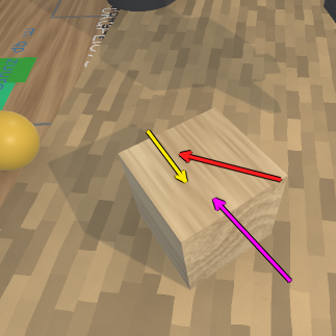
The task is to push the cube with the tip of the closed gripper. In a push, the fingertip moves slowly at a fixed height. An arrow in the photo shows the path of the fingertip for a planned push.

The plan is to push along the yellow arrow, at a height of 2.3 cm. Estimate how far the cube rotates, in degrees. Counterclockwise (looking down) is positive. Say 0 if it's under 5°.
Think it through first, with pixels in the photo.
The push goes from (148, 131) to (185, 180).
In the photo, it goes mostly down.
The center of mass is at (202, 197). Projected to the push's height, it's at (203, 204).
The push's line passes through the center of mass.
Pushing down, through the center of mass, slides it with almost no turn.
Answer: 0
